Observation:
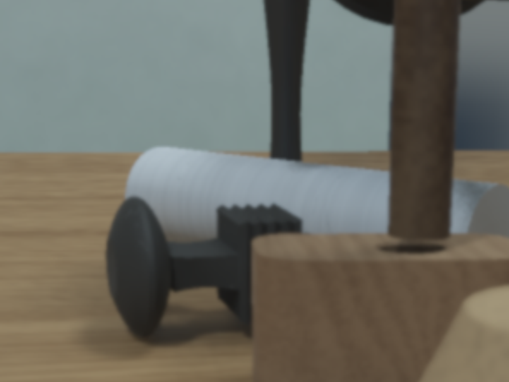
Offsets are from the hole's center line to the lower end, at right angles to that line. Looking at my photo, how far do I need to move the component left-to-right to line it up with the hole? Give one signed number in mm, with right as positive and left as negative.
-1.6 mm

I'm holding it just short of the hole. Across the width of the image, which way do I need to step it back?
To the left.

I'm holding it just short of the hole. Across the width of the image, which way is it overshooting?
To the right.
